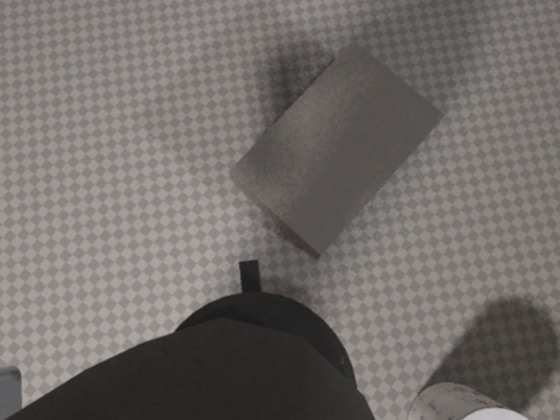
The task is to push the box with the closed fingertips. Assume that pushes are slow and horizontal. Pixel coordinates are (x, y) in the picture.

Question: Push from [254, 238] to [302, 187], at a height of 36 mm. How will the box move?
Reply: It slides along with almost no turn.
